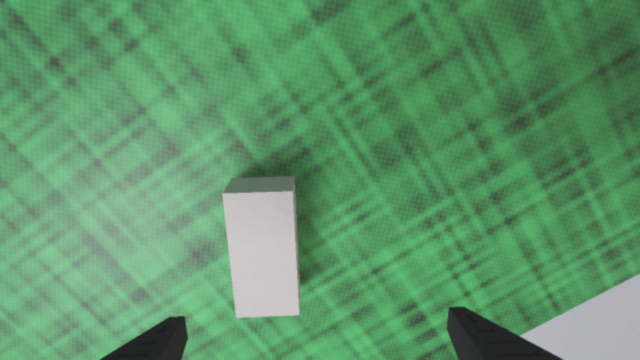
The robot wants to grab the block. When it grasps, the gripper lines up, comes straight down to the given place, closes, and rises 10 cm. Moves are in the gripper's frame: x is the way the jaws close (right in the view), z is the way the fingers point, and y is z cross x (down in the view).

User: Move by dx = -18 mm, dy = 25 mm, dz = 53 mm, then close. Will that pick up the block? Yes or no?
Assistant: Yes

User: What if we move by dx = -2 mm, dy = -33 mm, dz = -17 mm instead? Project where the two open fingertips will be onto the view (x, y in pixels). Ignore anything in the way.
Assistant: (132, 249) and (475, 238)

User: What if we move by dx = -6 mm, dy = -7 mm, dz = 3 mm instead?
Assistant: (166, 300) and (425, 292)
